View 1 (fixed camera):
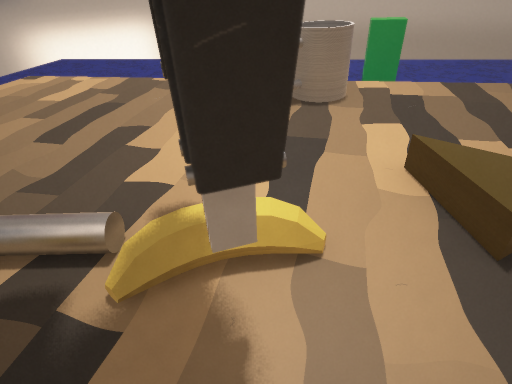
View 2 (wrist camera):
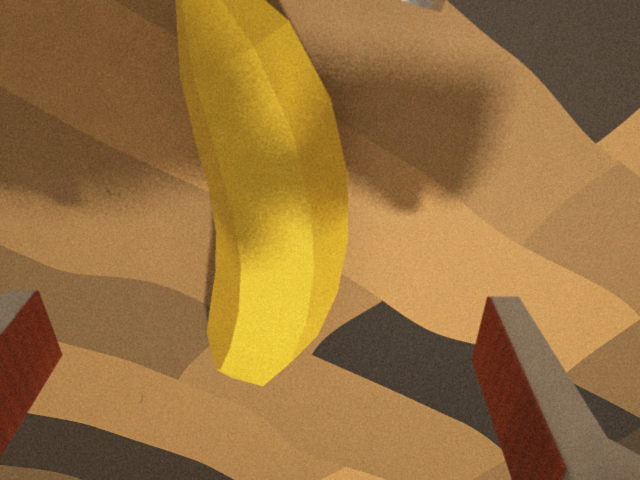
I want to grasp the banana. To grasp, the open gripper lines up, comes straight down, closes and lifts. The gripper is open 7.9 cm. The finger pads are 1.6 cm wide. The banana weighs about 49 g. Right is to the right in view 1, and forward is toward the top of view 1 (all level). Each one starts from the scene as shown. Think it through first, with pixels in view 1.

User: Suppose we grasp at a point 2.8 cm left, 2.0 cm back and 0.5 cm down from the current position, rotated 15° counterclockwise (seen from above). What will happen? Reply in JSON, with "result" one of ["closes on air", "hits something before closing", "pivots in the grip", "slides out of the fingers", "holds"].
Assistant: Open fingertips: (119, 179) and (172, 283)
Their height above the table: 3.9 cm
Way in: clear.
Between the pads: nothing. They close 1.3 cm short of it.
Answer: {"result": "closes on air"}

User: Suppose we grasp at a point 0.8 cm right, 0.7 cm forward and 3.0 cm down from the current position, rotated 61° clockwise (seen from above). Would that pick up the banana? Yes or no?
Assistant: Open fingertips: (171, 263) and (282, 189)
Their height above the table: 1.4 cm
Way in: a finger hits the banana at (159, 240).
Answer: No

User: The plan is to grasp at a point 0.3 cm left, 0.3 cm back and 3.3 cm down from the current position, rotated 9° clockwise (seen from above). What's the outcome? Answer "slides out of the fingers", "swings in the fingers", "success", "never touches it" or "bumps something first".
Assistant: Open fingertips: (211, 195) and (215, 304)
Their height above the table: 1.1 cm
Way in: clear.
The fingers overlap it by 1.6 cm from their tips.
Width at the pads: 3.3 cm
Once gripped, the pads press on it about 5° from head-on.
Weight: about 49 g
Center of mass: (218, 236), 0.4 cm horizontally from the middle of where it's gripped
The pads can hold that.
Answer: success

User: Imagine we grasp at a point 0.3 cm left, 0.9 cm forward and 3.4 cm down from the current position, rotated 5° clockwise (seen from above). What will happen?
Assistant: Open fingertips: (209, 186) and (225, 282)
Their height above the table: 1.0 cm
Way in: clear.
The fingers overlap it by 1.7 cm from their tips.
Width at the pads: 3.1 cm
Once gripped, the pads press on it head-on.
Weight: about 49 g
Center of mass: (218, 236), 0.4 cm horizontally from the middle of where it's gripped
The pads can hold that.
Answer: It's held firmly, and lifts cleanly.

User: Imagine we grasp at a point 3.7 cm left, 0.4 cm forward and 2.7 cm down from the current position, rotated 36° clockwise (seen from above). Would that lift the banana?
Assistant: Open fingertips: (92, 281) and (186, 183)
Their height above the table: 1.7 cm
Way in: clear.
The fingers overlap it by 0.8 cm from their tips.
They meet a corner or a slope.
That's too steep for friction to hold.
Answer: No
